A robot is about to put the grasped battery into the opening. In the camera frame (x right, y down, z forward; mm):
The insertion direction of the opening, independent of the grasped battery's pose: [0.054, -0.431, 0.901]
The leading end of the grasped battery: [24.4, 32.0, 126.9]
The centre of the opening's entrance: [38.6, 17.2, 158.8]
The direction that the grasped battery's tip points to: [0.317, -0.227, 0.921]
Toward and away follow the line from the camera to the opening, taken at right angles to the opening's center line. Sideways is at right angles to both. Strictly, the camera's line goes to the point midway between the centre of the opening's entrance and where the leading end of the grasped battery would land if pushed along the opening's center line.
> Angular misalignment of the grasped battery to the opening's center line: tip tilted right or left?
right
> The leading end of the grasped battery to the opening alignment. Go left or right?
right
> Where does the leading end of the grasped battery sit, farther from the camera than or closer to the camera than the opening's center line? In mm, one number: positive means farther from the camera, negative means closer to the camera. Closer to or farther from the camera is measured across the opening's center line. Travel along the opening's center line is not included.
-4.0
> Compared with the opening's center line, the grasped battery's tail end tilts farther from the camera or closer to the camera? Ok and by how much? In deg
15° closer
